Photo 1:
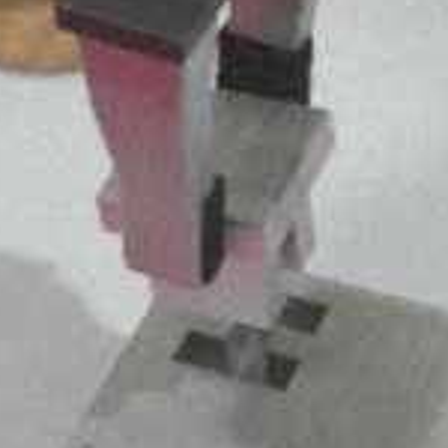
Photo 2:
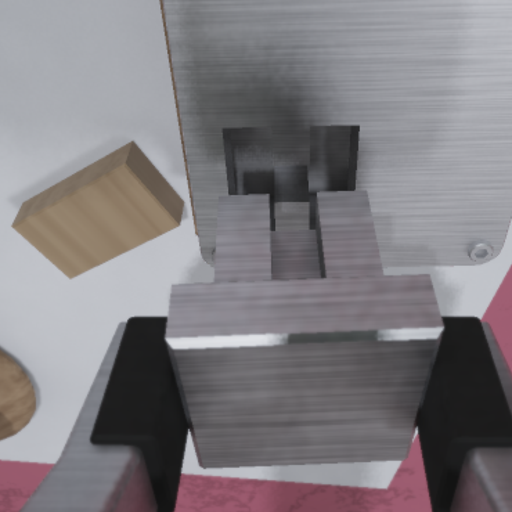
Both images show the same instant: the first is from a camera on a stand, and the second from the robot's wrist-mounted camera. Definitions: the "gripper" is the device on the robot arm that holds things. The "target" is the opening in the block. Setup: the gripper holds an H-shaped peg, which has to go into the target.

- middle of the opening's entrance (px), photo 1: [251, 332]
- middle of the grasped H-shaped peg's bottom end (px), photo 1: [237, 273]
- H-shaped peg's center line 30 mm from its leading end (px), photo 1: [218, 172]
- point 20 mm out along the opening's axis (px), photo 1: [246, 269]
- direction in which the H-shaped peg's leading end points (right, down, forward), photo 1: [0.09, 0.69, 0.72]
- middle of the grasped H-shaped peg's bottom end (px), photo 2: [293, 246]
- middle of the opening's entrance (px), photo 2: [291, 184]
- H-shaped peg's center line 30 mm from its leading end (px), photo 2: [302, 376]
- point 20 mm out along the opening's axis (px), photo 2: [293, 244]
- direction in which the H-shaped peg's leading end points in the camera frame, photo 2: [-0.03, -0.74, 0.68]
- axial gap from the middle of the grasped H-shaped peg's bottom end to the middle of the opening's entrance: 18 mm
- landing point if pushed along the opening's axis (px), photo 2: [291, 192]
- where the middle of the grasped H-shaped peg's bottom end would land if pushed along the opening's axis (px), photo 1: [242, 330]
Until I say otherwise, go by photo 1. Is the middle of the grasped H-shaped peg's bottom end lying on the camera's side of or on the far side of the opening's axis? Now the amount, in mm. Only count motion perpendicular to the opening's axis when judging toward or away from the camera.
far side, 1 mm
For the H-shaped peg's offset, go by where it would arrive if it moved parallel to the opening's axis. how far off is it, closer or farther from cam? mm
farther, 1 mm
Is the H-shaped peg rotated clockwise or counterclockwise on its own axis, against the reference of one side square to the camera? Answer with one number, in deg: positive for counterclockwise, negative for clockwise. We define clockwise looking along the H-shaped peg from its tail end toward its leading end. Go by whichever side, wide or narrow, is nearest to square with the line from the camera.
-31
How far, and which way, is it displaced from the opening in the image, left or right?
2 mm left
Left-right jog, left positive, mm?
-2 mm
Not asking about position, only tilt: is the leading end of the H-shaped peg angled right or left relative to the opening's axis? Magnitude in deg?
right, 4°
